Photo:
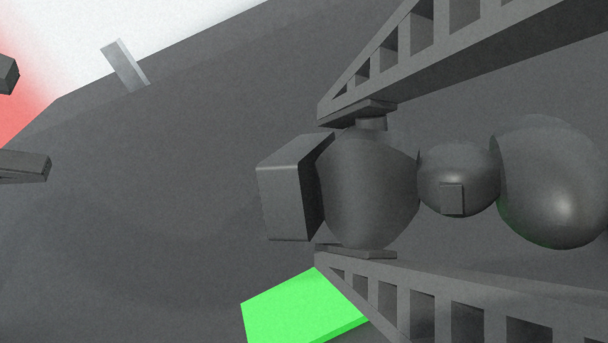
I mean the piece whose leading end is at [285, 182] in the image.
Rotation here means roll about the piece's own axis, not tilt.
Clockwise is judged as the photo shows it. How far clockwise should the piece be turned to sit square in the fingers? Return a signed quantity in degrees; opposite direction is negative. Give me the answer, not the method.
23.6

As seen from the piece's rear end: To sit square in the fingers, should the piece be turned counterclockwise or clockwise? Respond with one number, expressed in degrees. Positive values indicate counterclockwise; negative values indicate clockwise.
-23.6
